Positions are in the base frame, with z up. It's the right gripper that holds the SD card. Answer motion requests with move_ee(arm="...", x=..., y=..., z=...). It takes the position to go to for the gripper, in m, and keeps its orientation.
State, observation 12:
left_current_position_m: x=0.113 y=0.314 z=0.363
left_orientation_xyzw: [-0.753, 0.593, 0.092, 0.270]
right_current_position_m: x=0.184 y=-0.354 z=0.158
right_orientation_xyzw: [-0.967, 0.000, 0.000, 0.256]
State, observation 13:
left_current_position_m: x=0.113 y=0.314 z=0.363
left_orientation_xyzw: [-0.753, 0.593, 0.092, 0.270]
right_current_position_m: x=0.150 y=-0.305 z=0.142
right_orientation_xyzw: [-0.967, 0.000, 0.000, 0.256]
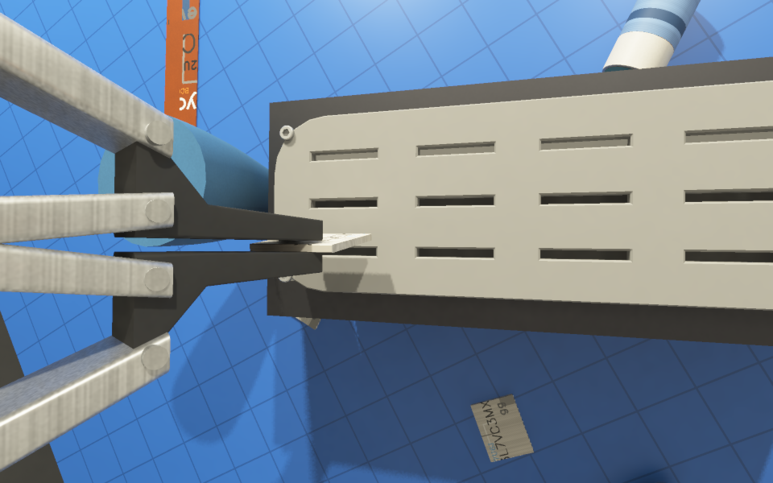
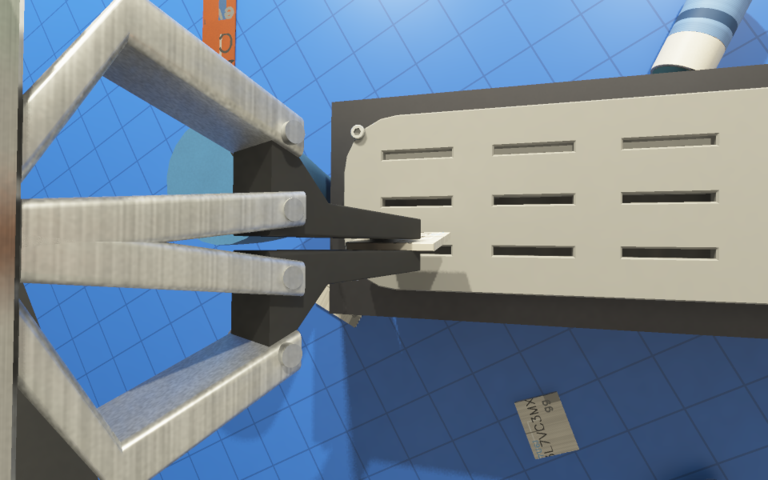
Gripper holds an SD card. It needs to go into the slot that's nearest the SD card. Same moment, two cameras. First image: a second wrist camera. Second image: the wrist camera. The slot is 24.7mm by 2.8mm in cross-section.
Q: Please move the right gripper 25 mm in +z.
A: move_ee(arm="right", x=0.150, y=-0.305, z=0.167)

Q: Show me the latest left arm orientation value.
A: [-0.753, 0.593, 0.092, 0.270]
